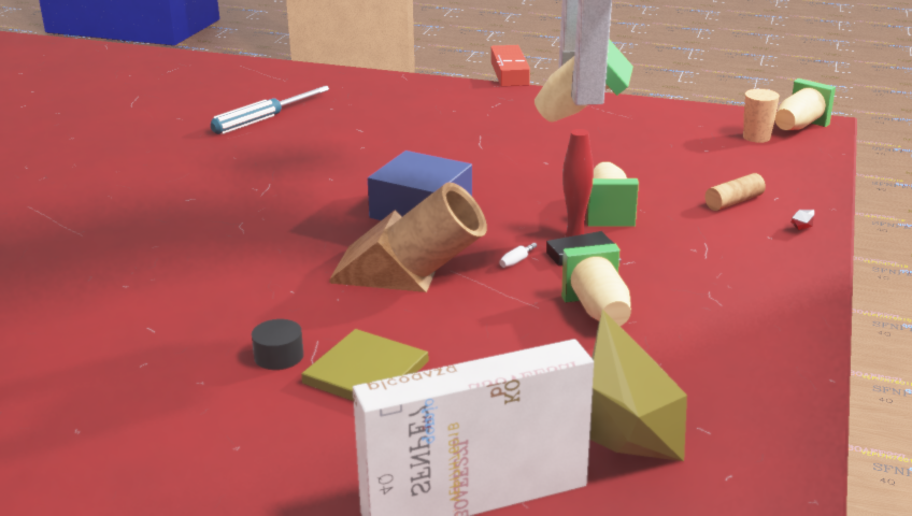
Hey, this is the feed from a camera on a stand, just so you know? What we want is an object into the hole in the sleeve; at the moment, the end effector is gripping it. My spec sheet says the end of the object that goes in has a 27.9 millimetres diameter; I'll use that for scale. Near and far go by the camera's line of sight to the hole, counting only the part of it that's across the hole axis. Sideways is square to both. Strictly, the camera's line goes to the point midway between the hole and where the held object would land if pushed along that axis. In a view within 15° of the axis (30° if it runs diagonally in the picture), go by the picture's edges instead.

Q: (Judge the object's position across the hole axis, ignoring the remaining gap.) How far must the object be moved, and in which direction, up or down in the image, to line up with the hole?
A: 18 mm down
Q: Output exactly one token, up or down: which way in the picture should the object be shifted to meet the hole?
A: down
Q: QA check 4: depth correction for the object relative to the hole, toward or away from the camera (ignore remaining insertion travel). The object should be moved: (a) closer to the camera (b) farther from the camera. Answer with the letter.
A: a
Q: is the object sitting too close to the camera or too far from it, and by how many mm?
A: too far from the camera, 16 mm
